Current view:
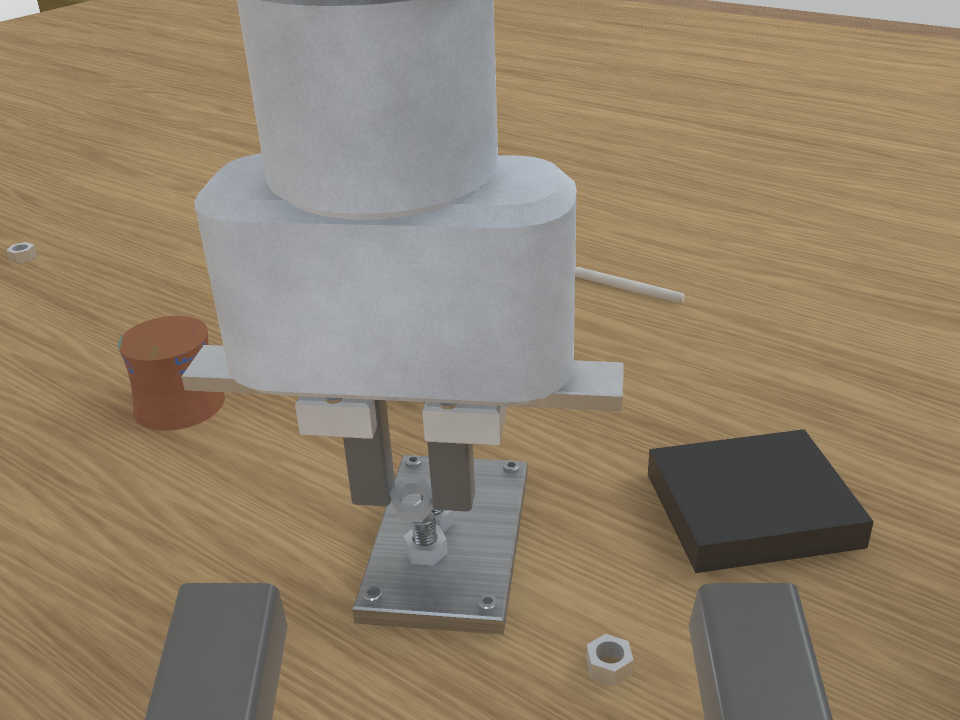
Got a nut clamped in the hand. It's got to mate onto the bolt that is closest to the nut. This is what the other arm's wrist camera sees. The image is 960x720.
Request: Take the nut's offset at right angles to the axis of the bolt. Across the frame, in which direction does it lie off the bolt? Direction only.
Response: left

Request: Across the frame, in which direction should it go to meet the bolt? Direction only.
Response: right

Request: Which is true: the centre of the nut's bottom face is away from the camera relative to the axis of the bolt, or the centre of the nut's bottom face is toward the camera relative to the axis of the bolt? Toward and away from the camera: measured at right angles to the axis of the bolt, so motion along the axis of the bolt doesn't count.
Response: Away

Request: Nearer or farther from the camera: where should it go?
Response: nearer

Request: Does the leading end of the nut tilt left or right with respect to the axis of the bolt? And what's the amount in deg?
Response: Right, 4°

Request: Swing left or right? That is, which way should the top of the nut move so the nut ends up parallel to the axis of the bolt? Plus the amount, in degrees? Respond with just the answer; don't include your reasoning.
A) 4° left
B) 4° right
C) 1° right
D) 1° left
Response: B

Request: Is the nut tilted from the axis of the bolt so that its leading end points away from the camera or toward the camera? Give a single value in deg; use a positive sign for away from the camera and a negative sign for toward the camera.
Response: 20

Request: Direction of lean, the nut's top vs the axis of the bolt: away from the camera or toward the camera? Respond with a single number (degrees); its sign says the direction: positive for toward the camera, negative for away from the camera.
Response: 20
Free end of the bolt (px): (423, 516)
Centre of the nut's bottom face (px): (413, 504)
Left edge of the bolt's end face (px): (411, 517)
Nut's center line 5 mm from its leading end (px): (411, 497)
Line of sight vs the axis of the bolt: 49°
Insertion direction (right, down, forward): [0.03, 0.85, 0.53]
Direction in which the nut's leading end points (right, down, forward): [0.07, 0.61, 0.79]
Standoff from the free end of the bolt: 3.3 mm
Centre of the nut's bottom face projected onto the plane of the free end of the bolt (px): (414, 512)
